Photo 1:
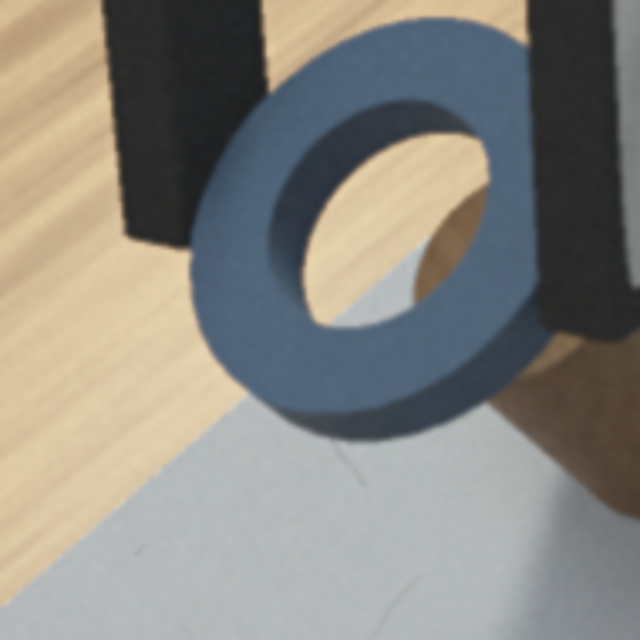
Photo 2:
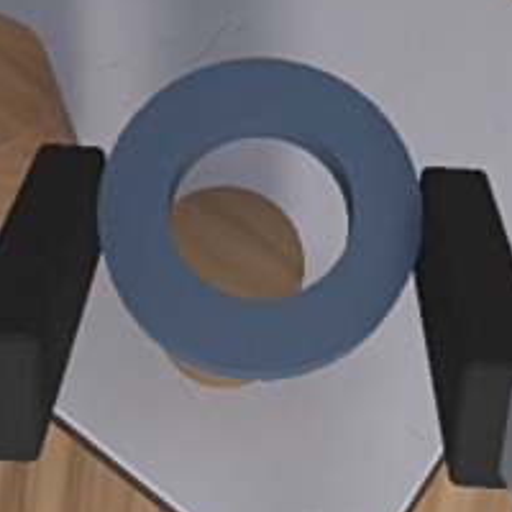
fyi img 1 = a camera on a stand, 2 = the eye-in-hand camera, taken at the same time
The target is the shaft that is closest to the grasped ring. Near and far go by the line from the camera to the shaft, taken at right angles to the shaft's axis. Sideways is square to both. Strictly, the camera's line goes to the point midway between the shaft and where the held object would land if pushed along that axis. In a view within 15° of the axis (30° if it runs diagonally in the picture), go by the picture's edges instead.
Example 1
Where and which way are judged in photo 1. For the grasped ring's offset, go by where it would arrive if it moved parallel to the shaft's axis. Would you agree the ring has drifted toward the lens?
No
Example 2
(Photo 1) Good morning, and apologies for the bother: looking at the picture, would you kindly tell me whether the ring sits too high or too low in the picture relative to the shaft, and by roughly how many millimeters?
Too low, by 4 mm
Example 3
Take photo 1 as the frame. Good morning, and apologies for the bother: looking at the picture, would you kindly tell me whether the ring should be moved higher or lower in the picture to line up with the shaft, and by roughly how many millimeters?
Higher, by 4 mm
